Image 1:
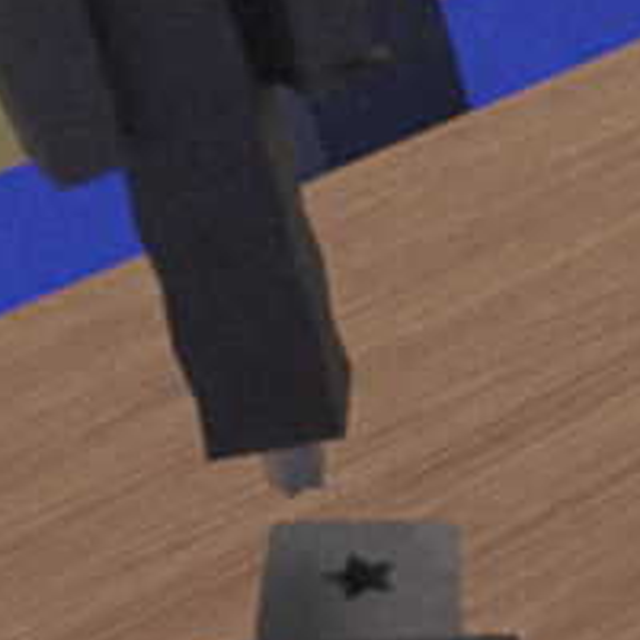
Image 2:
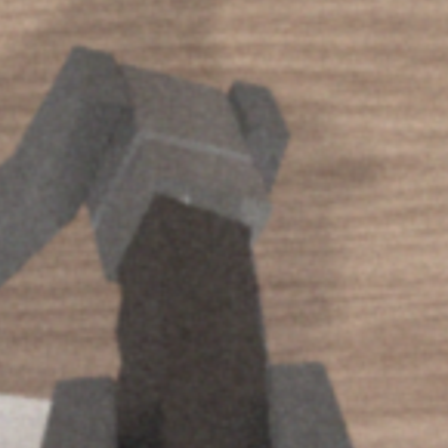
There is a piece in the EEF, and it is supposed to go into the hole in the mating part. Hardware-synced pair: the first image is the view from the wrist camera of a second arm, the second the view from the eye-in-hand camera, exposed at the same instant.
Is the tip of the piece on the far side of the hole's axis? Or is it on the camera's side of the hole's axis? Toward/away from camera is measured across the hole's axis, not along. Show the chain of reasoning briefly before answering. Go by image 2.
Image 2: tip at (181,212), hole at (189,242)
Image 1: tip at (301,481), hole at (361,576)
Let g be the gap along the axis, d the offset away from image 2's camera, and s the offset to the right in image 2
s ≈ 0.3 mm
In image 2 it looks -3.1 mm out along the axis: 0.66 g + 0.75 d = -3.1
In image 1 it looks 7.3 mm out along the axis: 0.8 g - 0.48 d + 0.35 s = 7.3
Solving: g = 4.3 mm, d = -7.9 mm
So: camera's side

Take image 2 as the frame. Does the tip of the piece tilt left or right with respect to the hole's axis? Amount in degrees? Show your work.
Tip at (181,212)
30 mm back along its center line: (191,410)
If it were straight, that would be at (253,424)
The difference has a component of 53.7 px left
At about 11.59 px/mm, that's 53.7 / 11.59 = 4.6 mm
Its back end leans asin(4.6 / 30) = 9° that way, so its tip points right
So: 9° right

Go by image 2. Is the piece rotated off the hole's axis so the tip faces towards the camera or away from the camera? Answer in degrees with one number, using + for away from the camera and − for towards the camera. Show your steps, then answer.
Tip at (181,212)
30 mm back along its center line: (191,410)
If it were straight, that would be at (253,424)
The difference has a component of 28.6 px towards the camera
At about 8.09 px/mm, that's 28.6 / 8.09 = 3.5 mm
Its back end leans asin(3.5 / 30) = 7° that way, so its tip points away from the camera
So: 7

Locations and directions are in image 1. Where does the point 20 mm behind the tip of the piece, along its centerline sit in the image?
(236,251)

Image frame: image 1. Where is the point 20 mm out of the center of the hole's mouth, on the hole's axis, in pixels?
(354,338)

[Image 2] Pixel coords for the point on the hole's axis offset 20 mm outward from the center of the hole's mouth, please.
(232,371)

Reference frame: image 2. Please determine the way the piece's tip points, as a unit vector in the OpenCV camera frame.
[-0.08, -0.42, 0.90]

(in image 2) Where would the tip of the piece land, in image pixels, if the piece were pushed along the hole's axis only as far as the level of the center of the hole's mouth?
(173,187)

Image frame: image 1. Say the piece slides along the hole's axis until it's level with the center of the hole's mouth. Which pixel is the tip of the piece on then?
(303,528)
